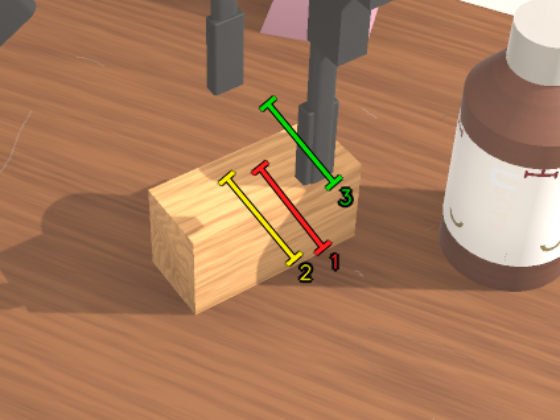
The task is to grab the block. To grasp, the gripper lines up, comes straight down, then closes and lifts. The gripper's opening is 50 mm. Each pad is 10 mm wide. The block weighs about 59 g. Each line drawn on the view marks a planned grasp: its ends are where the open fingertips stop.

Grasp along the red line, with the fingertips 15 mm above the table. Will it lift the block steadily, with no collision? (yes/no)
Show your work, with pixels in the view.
Open fingertips: [260, 167] and [322, 247]
Way in: clear.
The fingers overlap it by 25 mm from their tips.
Width at the pads: 32 mm
Once gripped, the pads press on it about 5° from head-on.
Weight: about 59 g
Center of mass: [255, 213], 17 mm horizontally from the middle of where it's gripped
The pads can hold that.
Answer: yes
